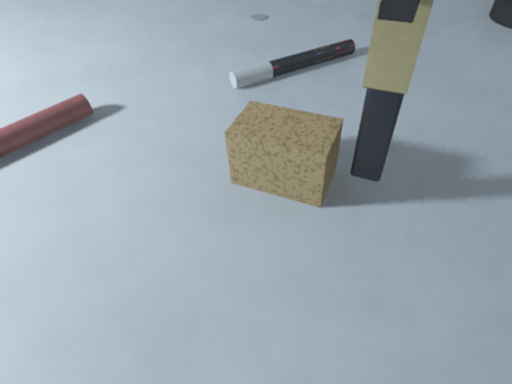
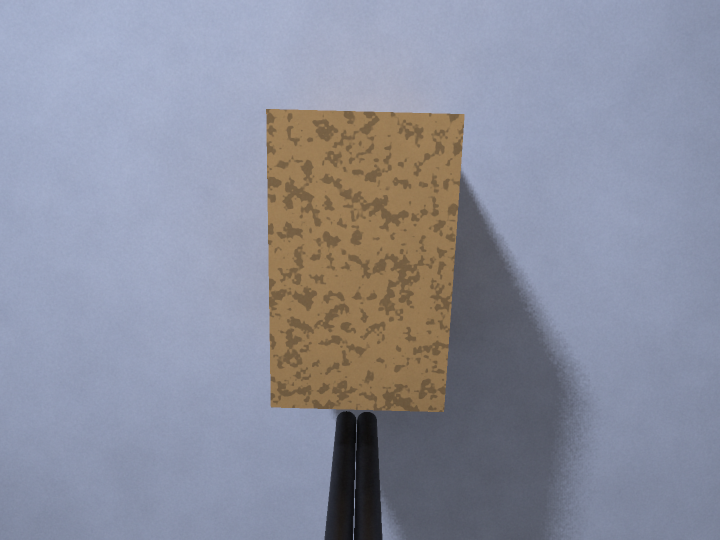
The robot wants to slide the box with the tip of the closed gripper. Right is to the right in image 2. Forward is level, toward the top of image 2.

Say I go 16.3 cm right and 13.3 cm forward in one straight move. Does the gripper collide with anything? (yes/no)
yes
